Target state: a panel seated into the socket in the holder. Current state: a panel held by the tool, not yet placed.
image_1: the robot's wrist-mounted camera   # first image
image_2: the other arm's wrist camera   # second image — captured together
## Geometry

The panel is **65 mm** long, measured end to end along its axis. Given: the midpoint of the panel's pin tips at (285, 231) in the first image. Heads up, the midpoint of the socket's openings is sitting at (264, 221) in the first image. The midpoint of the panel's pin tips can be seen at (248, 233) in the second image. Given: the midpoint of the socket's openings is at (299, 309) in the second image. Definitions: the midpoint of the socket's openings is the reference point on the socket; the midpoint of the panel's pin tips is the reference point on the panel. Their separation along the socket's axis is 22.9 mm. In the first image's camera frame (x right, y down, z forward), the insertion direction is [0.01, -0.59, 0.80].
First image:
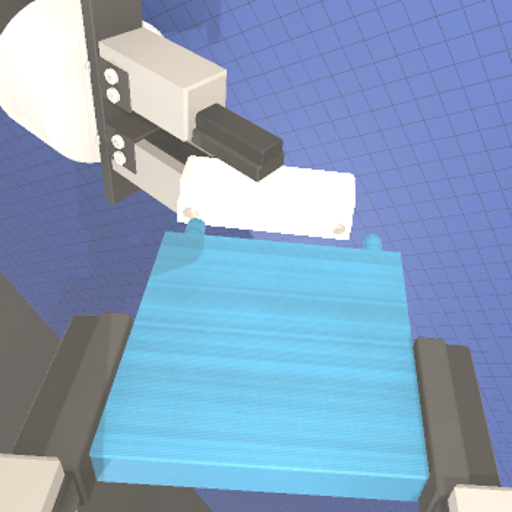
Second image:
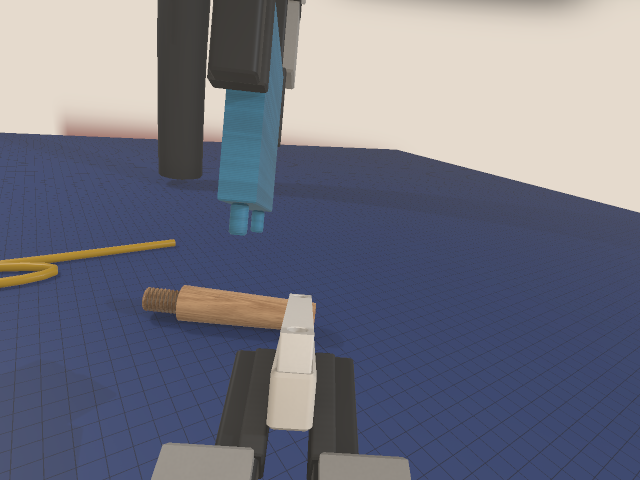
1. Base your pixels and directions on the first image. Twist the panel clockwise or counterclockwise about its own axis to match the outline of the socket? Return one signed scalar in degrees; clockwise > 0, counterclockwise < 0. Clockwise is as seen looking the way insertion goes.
1
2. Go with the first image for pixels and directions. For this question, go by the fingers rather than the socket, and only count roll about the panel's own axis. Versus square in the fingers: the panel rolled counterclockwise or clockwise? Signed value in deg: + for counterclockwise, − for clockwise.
0
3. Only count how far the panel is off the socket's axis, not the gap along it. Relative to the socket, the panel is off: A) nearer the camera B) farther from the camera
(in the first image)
A
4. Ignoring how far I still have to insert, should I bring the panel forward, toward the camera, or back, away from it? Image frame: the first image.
I should bring it back.
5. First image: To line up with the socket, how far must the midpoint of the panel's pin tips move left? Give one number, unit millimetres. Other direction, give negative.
6.4
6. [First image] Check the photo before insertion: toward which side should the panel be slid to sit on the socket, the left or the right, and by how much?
The left, 6.4 mm
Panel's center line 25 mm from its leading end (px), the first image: (278, 304)
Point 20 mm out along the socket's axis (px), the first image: (258, 267)
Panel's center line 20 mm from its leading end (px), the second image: (253, 173)
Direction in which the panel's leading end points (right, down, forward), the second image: [-0.09, 1.00, 0.02]
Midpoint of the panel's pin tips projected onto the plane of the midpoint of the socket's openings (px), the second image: (243, 301)
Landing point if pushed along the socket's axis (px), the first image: (290, 178)
